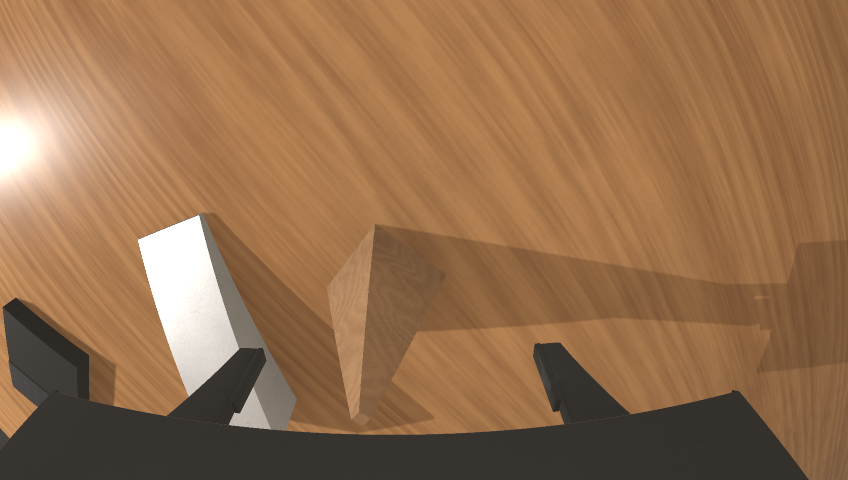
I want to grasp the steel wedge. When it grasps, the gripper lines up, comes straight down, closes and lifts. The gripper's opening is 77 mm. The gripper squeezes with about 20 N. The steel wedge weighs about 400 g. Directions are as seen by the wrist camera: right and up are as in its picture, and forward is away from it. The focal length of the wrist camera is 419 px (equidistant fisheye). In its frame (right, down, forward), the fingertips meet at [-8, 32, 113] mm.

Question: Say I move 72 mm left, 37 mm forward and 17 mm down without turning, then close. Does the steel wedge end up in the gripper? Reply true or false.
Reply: true
